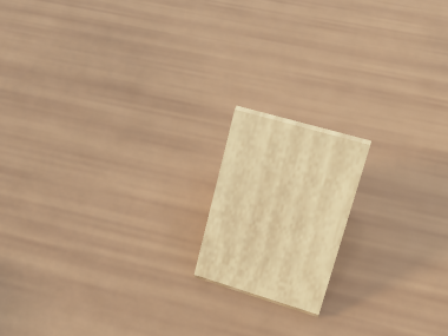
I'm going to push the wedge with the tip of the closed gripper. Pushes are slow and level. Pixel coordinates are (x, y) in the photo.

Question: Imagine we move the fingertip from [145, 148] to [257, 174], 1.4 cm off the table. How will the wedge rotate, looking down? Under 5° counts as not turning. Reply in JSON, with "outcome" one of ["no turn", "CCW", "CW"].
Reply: {"outcome": "CW"}
